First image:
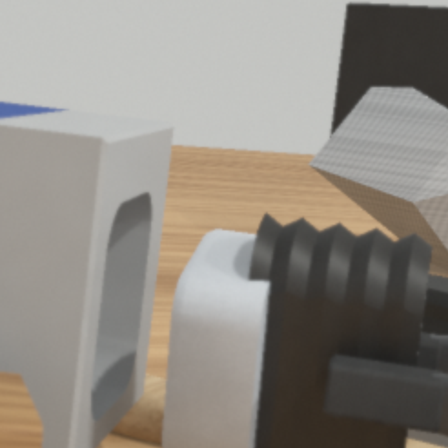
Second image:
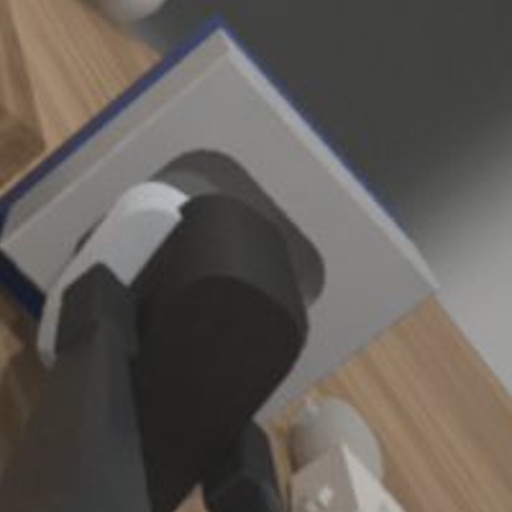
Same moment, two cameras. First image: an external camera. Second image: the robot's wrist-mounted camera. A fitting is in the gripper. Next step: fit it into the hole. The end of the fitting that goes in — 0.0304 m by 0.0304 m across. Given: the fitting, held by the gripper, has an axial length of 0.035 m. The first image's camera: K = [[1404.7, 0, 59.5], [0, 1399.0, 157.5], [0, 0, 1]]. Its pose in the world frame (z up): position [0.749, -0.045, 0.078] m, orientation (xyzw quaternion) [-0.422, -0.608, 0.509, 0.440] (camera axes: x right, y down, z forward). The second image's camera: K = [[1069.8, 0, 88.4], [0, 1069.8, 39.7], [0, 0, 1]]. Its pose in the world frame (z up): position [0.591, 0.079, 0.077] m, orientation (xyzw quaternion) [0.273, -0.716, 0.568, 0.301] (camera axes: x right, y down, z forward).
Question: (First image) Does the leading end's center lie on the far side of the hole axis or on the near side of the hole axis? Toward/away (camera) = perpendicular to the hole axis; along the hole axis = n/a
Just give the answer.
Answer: Near side
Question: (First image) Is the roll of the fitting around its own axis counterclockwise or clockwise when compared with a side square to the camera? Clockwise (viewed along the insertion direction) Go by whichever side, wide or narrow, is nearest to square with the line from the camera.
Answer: Counterclockwise
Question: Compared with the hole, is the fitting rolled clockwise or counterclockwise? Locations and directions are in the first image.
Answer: Counterclockwise
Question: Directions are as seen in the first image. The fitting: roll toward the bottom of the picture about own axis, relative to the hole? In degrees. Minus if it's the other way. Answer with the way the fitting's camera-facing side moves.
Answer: 12.9
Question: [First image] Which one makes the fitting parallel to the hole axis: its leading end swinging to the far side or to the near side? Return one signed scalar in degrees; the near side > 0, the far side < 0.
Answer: 1.0
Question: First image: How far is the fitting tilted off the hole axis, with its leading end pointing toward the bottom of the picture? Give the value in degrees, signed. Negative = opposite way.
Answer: -0.2
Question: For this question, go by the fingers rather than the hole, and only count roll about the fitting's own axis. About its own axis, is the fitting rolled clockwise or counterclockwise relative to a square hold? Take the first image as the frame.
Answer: Counterclockwise
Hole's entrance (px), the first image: (123, 302)
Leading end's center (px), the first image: (186, 339)
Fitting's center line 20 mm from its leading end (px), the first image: (314, 360)
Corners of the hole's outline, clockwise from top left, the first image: (111, 207), (155, 187), (133, 382), (86, 433)
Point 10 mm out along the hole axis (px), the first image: (184, 311)
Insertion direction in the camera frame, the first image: [-0.96, -0.13, 0.25]
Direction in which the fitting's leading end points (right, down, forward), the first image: [-0.96, -0.13, 0.26]
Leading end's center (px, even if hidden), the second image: (166, 294)
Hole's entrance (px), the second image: (197, 270)
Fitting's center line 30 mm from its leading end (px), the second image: (168, 393)
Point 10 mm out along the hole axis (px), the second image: (201, 296)
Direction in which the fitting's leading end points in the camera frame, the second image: [0.06, -0.19, 0.98]
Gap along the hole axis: 0.0116 m
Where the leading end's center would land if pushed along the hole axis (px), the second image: (164, 264)
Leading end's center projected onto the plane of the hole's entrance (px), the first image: (114, 328)
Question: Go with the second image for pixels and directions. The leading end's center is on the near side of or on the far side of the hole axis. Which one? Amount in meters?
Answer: Near side, 0.0015 m
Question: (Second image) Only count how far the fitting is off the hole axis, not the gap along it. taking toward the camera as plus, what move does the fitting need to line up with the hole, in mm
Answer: -1.5 mm
